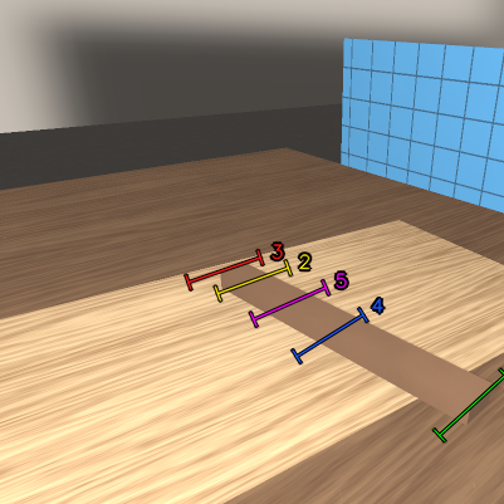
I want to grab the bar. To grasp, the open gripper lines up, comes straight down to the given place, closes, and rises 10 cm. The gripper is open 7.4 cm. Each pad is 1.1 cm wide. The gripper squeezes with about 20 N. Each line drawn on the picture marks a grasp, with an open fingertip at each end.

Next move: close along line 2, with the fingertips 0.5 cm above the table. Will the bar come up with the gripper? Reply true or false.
true
